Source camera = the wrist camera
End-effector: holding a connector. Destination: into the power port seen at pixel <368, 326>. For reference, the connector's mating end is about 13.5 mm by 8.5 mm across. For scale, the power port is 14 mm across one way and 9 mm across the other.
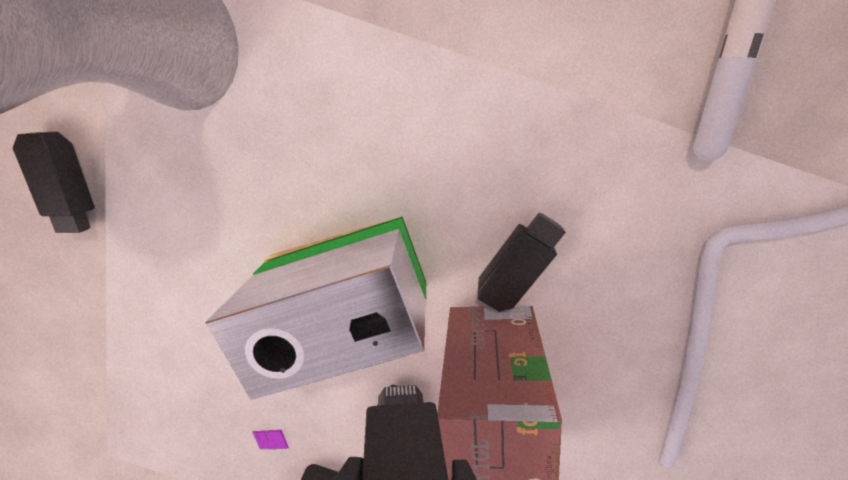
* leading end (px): (400, 396)
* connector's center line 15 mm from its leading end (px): (402, 436)
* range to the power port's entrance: 14.6 cm
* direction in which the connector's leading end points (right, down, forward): [-0.10, -0.34, 0.94]
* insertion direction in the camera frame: [0.00, -0.32, 0.95]
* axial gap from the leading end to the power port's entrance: 24.9 mm
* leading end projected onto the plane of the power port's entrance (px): (404, 349)
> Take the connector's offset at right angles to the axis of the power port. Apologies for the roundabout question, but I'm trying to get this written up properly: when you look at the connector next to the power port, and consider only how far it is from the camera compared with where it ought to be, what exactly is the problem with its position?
It's too far from the camera
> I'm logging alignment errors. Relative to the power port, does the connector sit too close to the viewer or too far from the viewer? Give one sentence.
It sits too far from the viewer.
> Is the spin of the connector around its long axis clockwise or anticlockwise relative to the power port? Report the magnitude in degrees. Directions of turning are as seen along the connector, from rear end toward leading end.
clockwise, 19 deg
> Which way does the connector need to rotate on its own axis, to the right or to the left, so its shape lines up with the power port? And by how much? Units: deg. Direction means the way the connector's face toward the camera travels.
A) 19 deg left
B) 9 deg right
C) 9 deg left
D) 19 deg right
A
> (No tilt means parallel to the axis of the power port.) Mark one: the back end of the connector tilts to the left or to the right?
right
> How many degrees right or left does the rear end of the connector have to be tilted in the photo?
6° left.
